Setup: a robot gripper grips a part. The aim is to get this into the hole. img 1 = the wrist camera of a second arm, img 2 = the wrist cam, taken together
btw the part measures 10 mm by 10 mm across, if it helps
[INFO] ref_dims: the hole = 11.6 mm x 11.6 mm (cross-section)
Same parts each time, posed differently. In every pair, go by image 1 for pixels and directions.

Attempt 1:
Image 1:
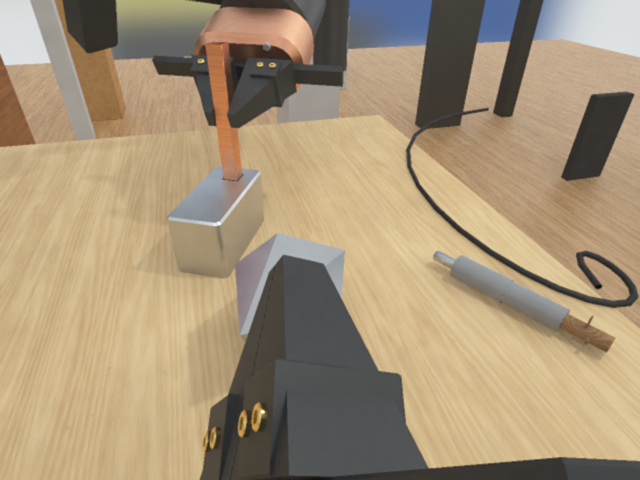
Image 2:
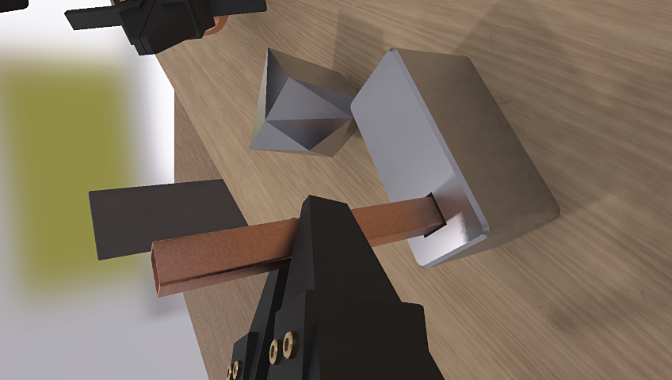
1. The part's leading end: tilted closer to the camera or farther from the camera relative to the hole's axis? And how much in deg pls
0°
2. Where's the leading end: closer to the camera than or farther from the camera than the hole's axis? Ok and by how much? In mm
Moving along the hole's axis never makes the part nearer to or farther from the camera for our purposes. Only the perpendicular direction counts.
0 mm
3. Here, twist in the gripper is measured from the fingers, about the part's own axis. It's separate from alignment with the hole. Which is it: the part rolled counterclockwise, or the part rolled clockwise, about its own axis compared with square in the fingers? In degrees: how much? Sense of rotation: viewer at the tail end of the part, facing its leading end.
0°
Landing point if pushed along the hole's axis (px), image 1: [232, 176]

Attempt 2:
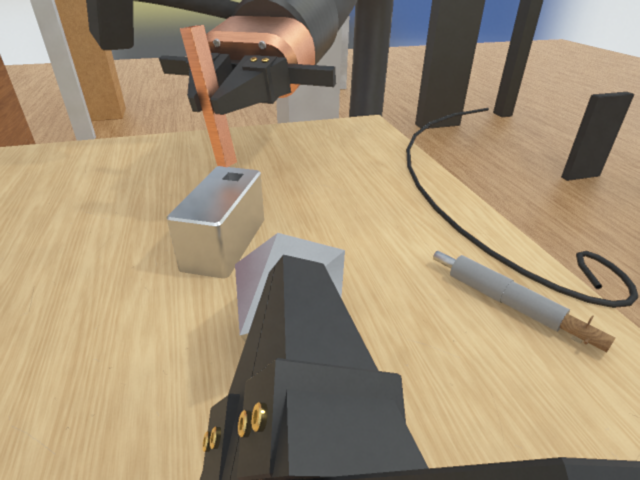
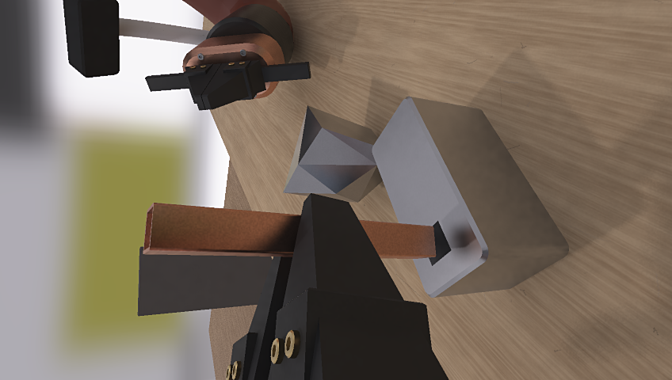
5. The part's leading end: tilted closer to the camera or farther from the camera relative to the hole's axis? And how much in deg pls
4° closer
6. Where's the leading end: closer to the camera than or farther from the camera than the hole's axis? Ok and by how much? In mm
3 mm farther
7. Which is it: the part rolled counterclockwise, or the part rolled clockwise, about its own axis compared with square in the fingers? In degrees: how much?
15° clockwise
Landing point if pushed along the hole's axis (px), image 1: [228, 175]

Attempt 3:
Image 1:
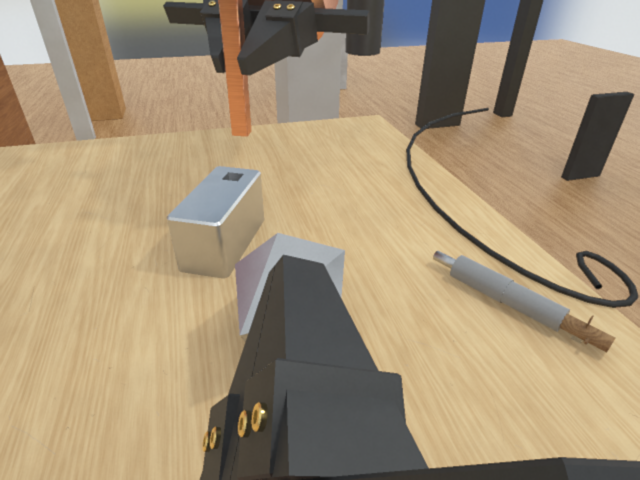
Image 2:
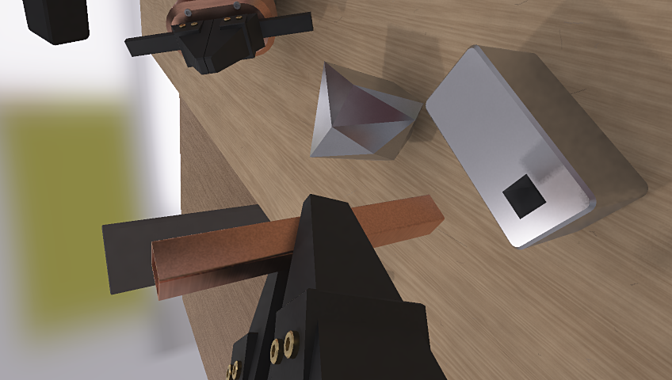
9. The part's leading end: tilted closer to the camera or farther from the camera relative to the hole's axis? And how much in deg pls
0°
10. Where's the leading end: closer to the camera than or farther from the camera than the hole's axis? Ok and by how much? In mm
9 mm closer
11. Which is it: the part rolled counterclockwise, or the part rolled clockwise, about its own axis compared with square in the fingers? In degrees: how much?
10° counterclockwise
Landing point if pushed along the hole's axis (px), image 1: [246, 181]

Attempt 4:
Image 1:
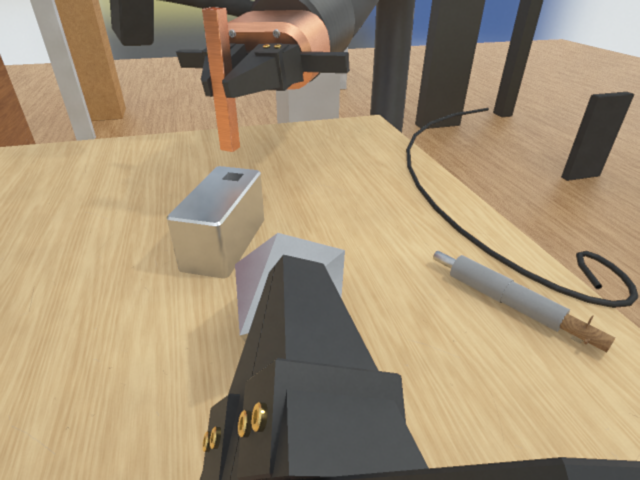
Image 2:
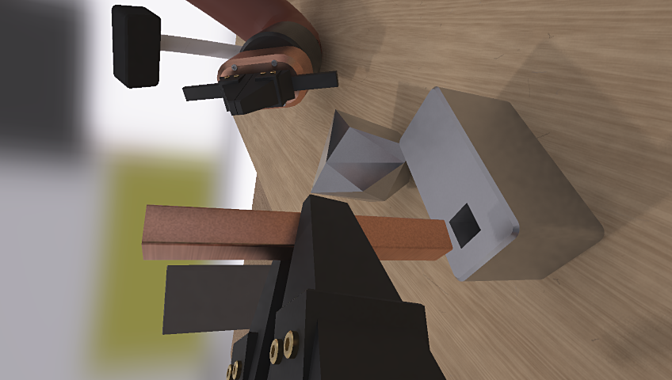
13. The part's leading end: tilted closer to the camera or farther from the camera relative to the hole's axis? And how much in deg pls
0°
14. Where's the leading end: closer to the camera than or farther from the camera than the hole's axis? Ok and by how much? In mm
9 mm farther
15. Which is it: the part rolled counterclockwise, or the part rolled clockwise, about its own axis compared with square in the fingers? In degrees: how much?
2° counterclockwise
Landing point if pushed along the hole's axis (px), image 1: [233, 170]

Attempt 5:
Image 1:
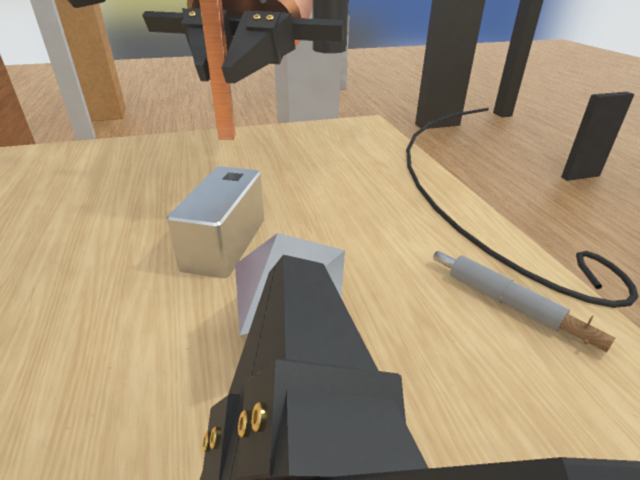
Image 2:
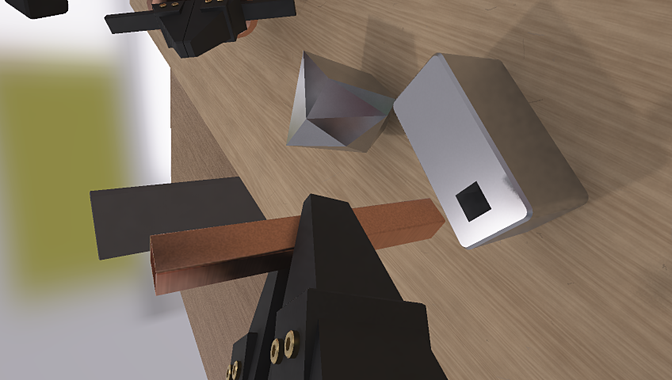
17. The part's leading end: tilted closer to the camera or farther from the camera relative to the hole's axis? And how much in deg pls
3° farther
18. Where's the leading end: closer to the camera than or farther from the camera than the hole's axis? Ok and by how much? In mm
4 mm farther
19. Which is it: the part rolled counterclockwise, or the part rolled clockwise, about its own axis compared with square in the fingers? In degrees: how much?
13° counterclockwise
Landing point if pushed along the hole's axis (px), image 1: [231, 174]

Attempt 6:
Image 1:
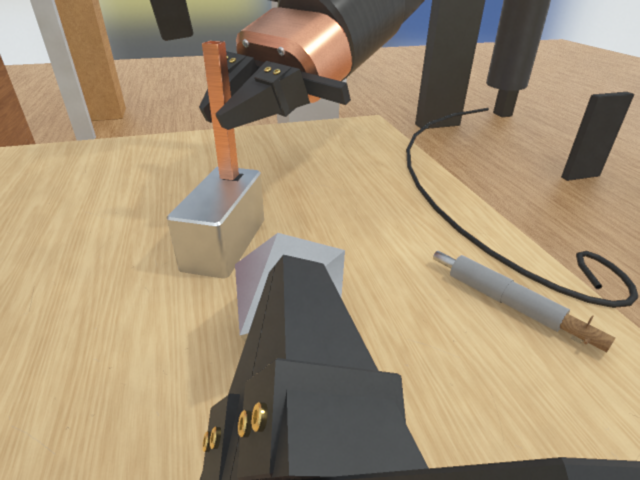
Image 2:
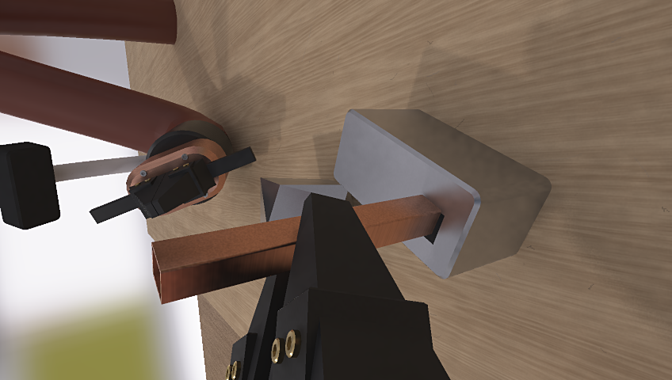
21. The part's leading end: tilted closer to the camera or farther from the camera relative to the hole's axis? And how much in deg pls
1° closer
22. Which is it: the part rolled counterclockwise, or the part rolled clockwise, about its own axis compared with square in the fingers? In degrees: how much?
29° counterclockwise
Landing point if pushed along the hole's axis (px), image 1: [229, 176]
